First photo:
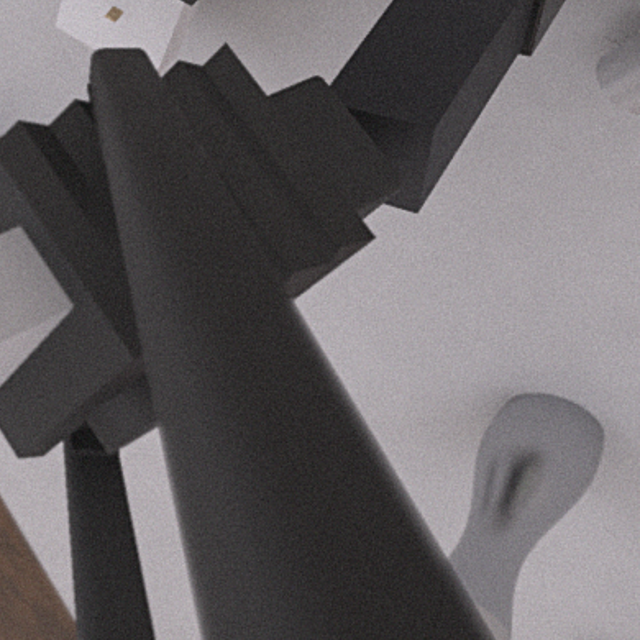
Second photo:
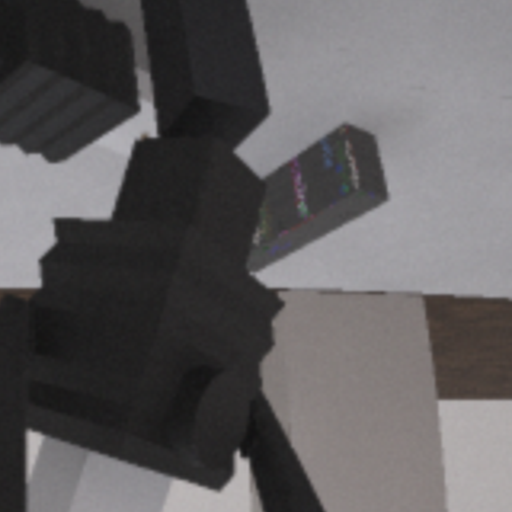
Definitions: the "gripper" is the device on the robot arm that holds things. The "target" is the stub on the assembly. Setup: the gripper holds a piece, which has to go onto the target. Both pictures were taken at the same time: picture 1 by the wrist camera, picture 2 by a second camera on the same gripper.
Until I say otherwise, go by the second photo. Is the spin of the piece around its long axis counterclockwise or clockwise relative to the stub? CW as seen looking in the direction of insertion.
Clockwise

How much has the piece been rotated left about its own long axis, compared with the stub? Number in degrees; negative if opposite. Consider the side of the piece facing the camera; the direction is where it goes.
-30

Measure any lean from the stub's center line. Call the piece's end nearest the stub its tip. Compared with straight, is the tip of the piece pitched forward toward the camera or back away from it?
The tip is pitched forward toward the camera.

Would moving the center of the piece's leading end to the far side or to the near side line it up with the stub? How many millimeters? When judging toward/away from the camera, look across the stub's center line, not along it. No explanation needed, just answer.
Near side, 5 mm

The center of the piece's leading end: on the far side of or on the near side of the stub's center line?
Far side

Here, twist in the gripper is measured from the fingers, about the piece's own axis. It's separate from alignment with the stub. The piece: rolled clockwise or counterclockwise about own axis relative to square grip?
Clockwise

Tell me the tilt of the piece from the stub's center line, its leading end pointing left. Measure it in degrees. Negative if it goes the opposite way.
-21

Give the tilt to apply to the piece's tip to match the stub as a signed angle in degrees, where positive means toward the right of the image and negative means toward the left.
-21°
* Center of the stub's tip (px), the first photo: (368, 157)
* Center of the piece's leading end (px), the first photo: (318, 166)
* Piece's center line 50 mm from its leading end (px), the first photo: (90, 275)
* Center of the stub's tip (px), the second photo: (213, 127)
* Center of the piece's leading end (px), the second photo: (202, 161)
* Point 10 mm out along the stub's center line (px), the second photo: (219, 167)
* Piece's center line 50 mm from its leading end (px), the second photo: (135, 383)
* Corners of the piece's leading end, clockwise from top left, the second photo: (132, 138), (219, 135), (270, 186), (188, 184)
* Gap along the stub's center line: 6 mm
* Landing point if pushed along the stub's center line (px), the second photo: (199, 140)
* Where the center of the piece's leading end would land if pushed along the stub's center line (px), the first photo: (333, 145)

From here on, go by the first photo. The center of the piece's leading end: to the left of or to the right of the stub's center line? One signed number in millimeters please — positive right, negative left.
-6

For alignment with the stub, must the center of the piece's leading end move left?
No
